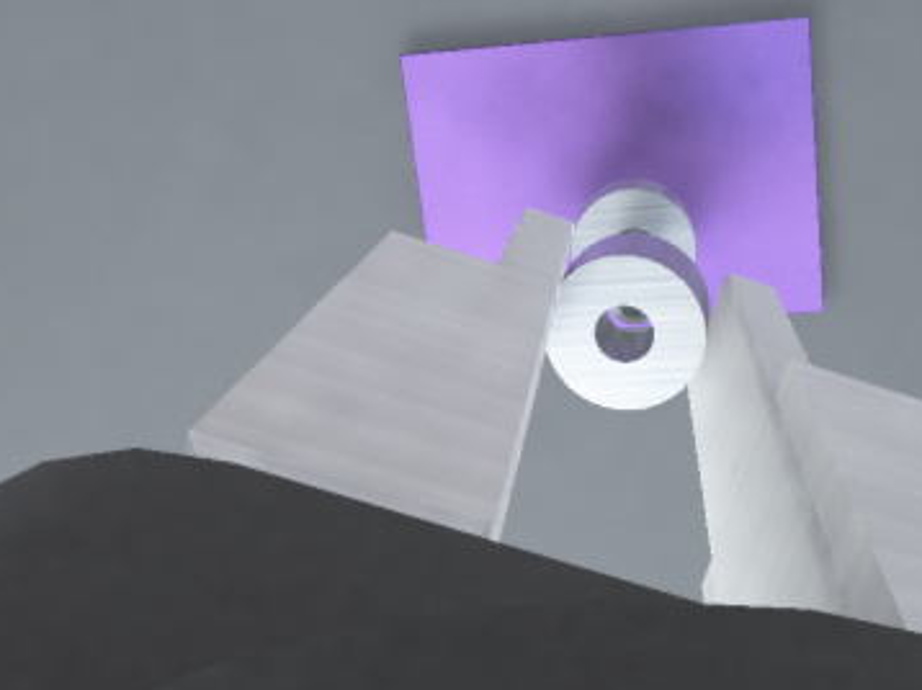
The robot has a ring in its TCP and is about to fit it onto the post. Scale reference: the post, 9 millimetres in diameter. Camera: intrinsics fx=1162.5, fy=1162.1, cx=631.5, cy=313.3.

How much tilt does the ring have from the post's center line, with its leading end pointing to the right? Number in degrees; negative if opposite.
+6
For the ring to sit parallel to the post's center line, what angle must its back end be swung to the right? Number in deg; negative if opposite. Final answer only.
+6
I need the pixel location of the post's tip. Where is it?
[634, 302]
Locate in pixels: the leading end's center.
[634, 305]
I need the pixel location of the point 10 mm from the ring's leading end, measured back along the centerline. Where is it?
[627, 324]
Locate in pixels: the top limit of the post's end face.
[634, 286]
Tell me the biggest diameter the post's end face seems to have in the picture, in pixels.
33 px
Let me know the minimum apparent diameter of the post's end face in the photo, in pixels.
32 px
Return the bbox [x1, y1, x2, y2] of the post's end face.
[617, 286, 650, 318]
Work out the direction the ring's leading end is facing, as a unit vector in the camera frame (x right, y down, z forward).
[0.11, -0.30, 0.95]
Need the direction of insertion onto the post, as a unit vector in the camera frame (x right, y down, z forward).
[0.00, -0.27, 0.96]
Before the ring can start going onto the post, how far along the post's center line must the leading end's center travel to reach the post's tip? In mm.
Can't tell exactly from nearly end-on: roughly 0 to 11 mm. A look from the side would settle it.
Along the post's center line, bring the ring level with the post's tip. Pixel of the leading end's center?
[634, 301]
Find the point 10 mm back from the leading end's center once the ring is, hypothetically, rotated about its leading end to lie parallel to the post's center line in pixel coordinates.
[634, 321]
